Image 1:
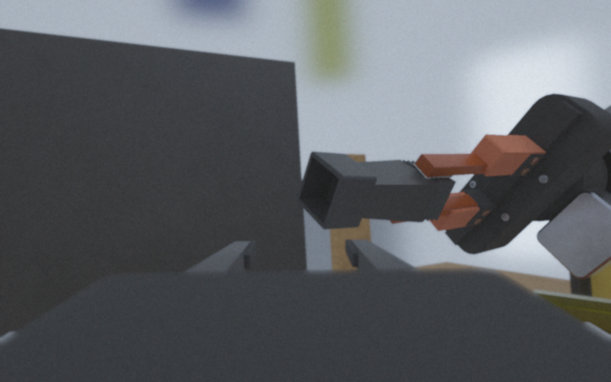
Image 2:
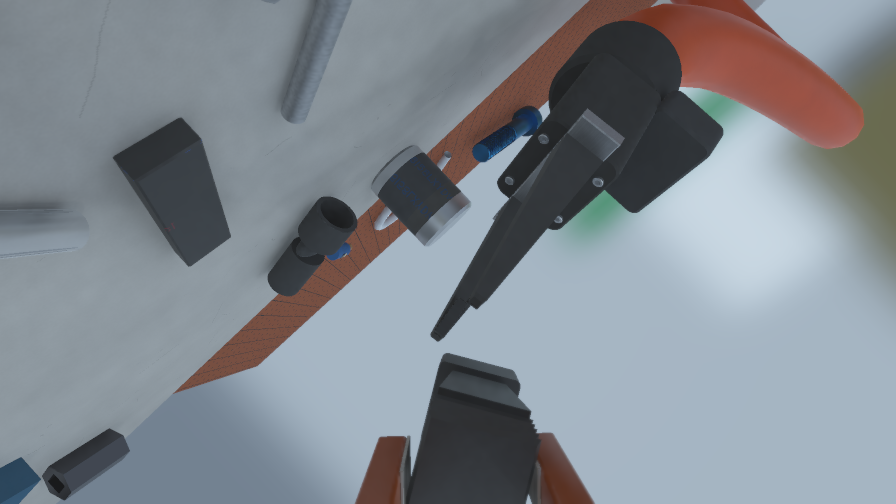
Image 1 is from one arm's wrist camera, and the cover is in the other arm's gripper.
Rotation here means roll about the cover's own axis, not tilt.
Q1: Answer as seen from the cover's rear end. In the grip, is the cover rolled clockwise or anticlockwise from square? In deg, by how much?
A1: clockwise, 16°
